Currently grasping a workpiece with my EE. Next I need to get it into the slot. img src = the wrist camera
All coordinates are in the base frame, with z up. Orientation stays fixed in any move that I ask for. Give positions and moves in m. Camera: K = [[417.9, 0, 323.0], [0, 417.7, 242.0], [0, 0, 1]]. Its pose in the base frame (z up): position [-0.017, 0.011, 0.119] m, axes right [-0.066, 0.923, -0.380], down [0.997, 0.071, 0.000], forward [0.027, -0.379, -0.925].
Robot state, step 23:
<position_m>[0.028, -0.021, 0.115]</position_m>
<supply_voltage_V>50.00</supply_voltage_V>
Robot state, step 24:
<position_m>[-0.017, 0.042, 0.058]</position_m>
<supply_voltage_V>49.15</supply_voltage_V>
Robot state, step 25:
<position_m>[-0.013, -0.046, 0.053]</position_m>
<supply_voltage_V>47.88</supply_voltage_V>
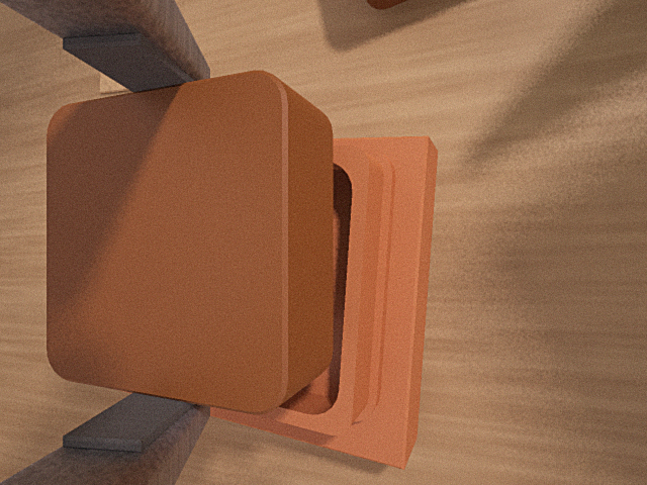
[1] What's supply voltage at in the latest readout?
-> 47.88 V
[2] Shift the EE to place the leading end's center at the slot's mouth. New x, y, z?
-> [-0.004, -0.046, 0.046]
